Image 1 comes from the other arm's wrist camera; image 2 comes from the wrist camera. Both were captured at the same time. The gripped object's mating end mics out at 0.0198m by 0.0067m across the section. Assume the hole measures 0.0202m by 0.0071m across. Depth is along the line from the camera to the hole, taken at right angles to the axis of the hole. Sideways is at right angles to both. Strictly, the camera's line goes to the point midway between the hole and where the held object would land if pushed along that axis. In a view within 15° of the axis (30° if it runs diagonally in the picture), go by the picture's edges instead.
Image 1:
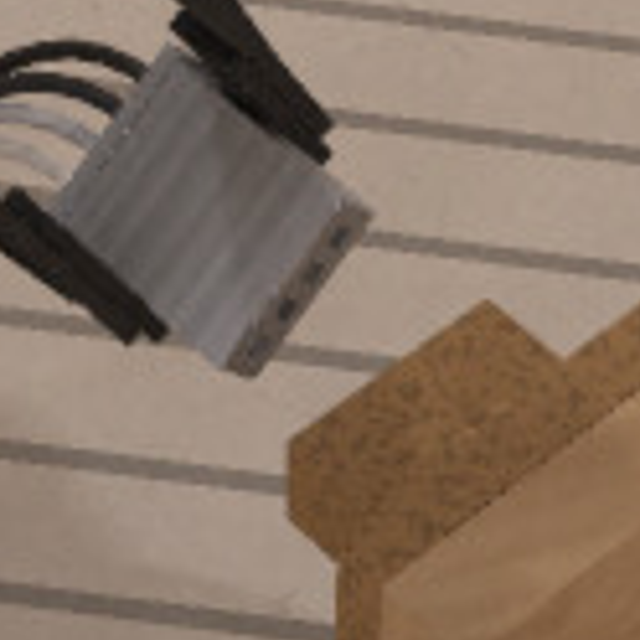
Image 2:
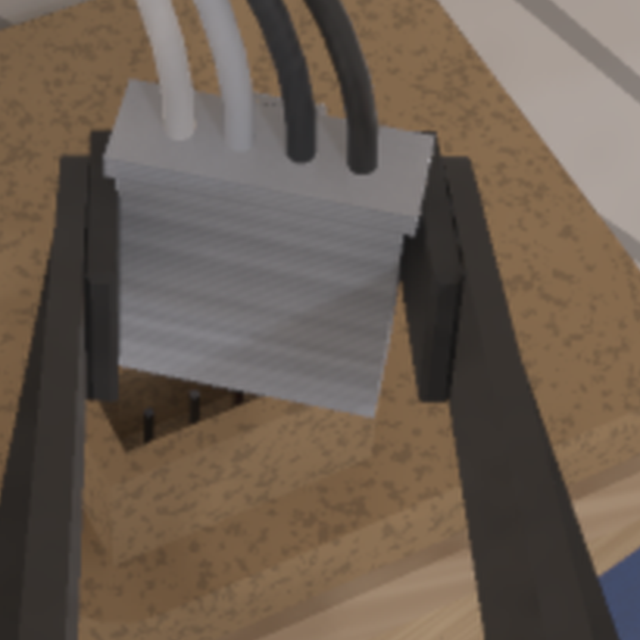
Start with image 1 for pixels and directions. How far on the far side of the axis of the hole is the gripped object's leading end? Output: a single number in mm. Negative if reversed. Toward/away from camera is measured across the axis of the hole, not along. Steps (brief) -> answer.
Image 1: leading end at (299, 291), hole at (388, 407)
Image 2: leading end at (254, 358), hole at (217, 375)
Let g be the gap along the axis, d the offset away from image 1's camera, and s the offset downward in image 1
s ≈ -2.8 mm
In image 1 it looks 13.3 mm out along the axis: 0.89 g - 0.45 d = 13.3
In image 2 it looks 1.4 mm out along the axis: 0.55 g + 0.84 d = 1.4
Solving: g = 11.9 mm, d = -6.1 mm
So: -6.1
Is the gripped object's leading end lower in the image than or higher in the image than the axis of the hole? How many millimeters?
2.8 mm higher
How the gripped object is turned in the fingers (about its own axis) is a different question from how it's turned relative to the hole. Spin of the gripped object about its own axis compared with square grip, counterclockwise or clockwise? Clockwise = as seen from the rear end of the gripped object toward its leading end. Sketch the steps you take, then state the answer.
Across its leading end, its midline runs from (237, 376) to (361, 206)
Square in the fingers, that would run from (226, 370) to (371, 213)
So it's rolled about 14° clockwise
So: Clockwise
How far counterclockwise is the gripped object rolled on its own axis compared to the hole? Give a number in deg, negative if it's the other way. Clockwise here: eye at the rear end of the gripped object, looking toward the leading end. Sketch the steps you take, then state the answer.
Across its leading end, its midline runs from (237, 376) to (361, 206)
Matched to the hole, that would run from (217, 347) to (378, 238)
So it's rolled about 39° clockwise
So: -39
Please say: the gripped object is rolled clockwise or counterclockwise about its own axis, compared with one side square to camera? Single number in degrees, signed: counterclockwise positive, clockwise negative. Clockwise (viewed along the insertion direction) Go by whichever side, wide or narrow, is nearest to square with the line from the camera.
-10
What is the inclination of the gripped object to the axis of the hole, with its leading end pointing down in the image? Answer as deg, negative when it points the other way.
0
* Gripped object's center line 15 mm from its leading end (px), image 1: (194, 201)
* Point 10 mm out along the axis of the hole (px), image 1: (316, 346)
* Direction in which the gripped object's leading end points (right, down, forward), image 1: [0.71, 0.57, -0.42]
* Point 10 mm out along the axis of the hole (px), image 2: (220, 306)
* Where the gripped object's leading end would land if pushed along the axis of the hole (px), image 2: (249, 438)
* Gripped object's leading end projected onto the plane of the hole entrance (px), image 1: (385, 365)
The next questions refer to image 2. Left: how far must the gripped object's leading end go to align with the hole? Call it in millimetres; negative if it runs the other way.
+2.9
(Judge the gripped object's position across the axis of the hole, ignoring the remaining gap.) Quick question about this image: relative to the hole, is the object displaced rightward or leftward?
It's displaced rightward.
